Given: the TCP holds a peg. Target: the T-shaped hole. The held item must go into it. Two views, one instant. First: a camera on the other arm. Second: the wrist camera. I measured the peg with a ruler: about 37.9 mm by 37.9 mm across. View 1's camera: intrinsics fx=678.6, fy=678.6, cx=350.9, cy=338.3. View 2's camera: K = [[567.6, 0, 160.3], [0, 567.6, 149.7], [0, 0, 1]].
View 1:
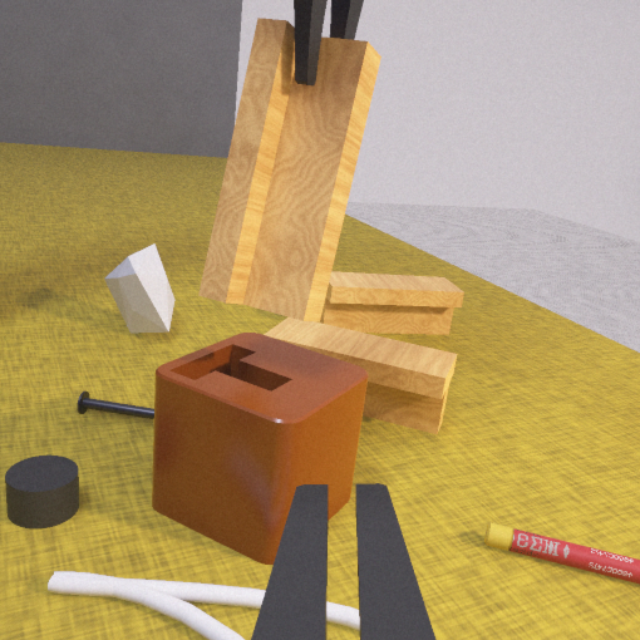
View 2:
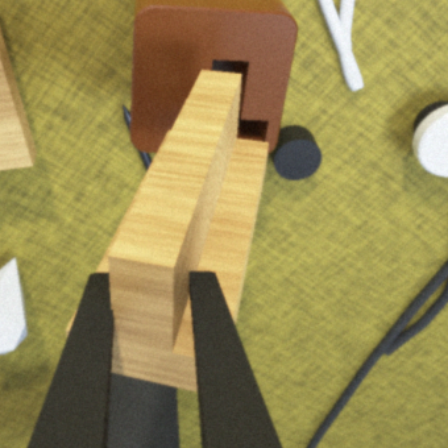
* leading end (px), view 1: (268, 309)
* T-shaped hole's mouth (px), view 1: (241, 370)
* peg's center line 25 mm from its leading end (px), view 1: (282, 245)
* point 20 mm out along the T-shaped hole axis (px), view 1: (244, 322)
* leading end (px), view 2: (218, 119)
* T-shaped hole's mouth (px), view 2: (225, 104)
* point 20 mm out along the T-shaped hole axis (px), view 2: (231, 127)
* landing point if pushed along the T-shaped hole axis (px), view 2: (212, 90)
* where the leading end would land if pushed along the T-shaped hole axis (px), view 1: (262, 370)
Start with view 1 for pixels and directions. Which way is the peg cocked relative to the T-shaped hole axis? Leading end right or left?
left
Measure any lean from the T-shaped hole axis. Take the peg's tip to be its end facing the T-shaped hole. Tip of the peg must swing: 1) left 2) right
2
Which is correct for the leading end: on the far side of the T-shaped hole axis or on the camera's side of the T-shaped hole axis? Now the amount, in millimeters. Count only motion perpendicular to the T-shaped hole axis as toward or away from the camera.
1.7 mm to the far side
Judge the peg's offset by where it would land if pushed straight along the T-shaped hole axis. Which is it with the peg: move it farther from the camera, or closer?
Move it closer to the camera, 1.7 mm.
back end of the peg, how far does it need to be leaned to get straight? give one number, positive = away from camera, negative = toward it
-14°
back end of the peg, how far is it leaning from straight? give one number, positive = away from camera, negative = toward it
+14°
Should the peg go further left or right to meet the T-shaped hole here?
left
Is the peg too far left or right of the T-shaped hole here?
right
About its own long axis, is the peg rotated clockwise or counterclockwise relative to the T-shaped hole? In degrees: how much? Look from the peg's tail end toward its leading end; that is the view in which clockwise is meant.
3° counterclockwise
